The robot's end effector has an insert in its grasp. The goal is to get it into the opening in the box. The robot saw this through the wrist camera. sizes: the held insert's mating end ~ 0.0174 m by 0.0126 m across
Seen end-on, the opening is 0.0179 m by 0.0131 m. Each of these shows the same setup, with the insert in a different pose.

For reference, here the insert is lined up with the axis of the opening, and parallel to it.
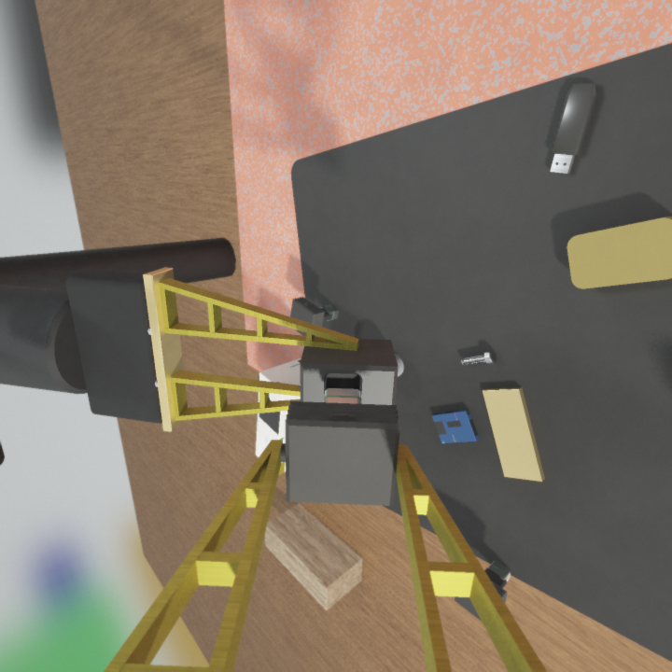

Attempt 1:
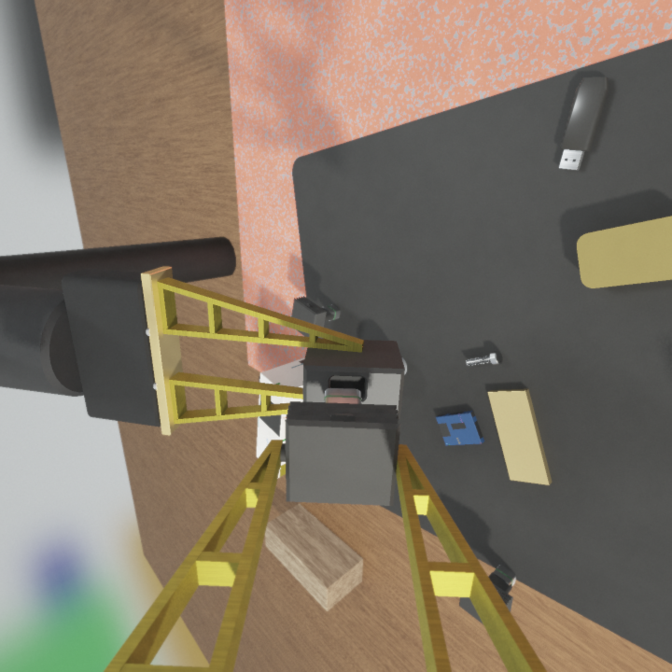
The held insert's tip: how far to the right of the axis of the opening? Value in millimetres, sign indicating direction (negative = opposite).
-2.4
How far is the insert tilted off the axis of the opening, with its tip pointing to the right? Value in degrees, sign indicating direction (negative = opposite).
0.0
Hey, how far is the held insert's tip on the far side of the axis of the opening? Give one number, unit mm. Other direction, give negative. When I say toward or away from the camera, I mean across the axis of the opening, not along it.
2.0
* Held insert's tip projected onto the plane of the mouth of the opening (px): (342, 392)
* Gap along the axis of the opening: 7.4 mm

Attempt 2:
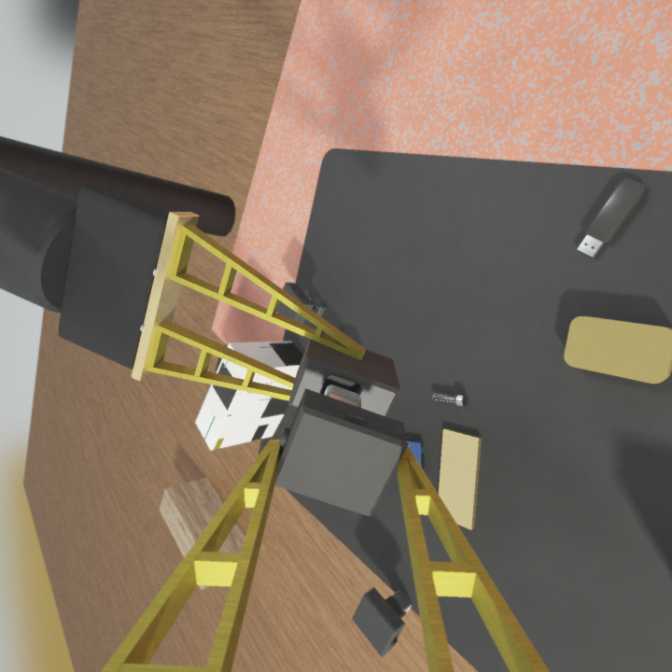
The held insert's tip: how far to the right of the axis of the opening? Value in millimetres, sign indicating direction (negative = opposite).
0.1
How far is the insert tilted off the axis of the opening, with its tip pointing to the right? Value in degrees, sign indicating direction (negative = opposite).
0.2
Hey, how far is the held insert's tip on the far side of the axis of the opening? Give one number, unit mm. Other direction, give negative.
0.0
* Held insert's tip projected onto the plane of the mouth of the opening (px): (341, 391)
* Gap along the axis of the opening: 8.5 mm

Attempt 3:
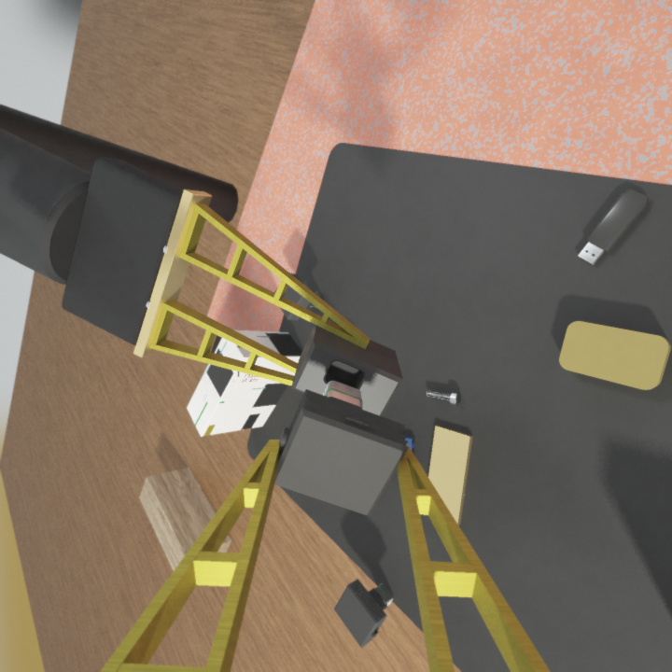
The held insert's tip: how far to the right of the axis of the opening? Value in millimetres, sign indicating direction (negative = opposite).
-1.1
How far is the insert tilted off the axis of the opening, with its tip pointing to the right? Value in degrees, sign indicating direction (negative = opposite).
1.2
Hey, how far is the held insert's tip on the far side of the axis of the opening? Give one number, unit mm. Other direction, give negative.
2.7
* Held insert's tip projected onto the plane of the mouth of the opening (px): (342, 382)
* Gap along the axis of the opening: 13.5 mm

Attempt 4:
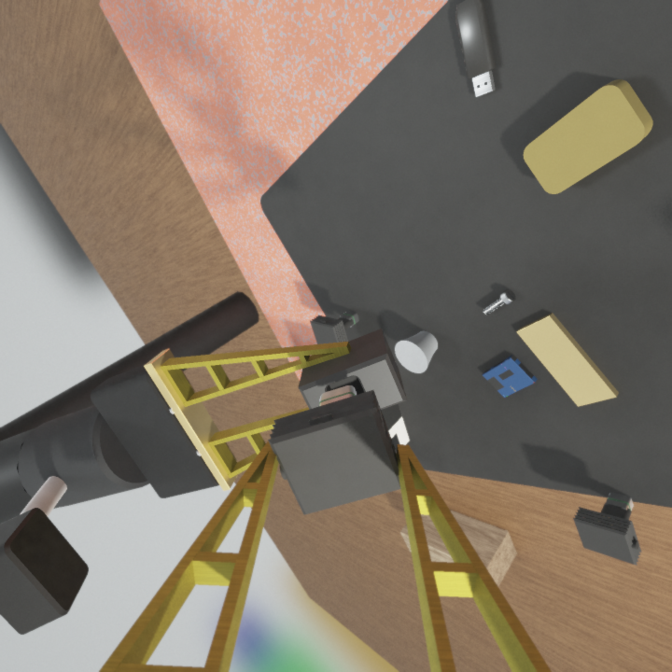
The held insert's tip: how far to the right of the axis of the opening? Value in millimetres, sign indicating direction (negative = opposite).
-2.5
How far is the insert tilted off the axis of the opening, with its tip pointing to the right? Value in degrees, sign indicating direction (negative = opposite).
0.0
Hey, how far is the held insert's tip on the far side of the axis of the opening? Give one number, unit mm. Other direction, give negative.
-4.3
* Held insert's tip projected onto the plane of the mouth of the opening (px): (340, 384)
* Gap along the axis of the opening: 16.2 mm

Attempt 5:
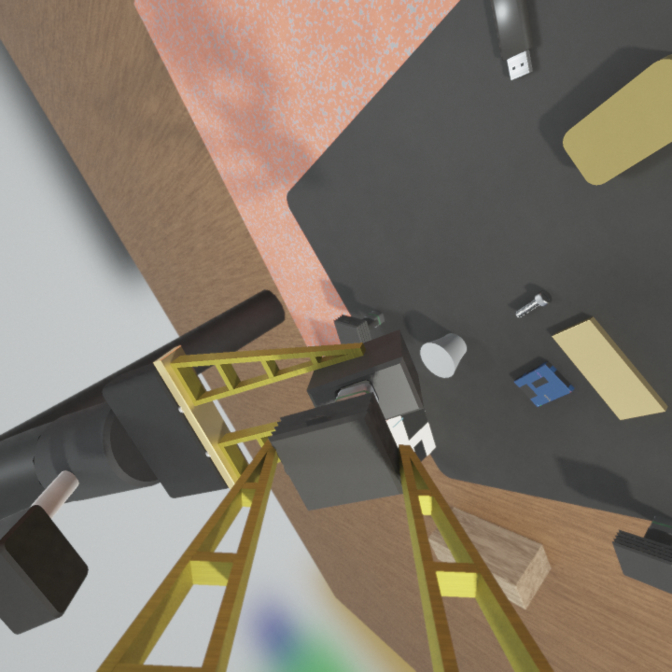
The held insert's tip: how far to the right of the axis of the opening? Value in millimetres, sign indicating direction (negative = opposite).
1.0
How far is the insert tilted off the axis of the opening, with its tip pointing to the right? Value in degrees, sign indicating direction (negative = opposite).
6.4
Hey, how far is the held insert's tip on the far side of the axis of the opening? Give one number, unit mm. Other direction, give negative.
-1.4
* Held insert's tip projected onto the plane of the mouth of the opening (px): (358, 394)
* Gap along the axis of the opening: 2.2 mm

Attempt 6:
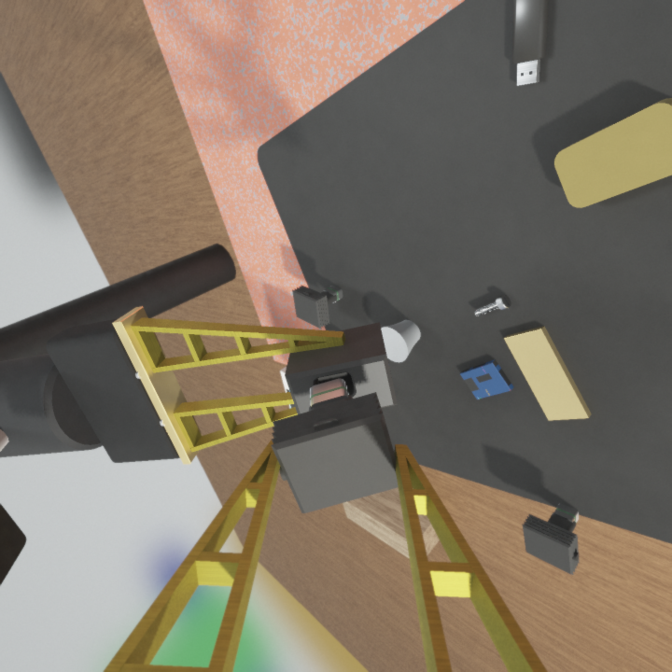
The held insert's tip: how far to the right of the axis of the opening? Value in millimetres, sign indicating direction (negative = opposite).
-2.5
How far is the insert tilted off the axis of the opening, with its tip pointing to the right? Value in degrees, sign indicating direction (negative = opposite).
-6.1
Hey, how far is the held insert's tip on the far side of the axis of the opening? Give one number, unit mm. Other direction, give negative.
0.6
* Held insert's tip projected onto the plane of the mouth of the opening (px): (329, 388)
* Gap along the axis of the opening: 3.3 mm
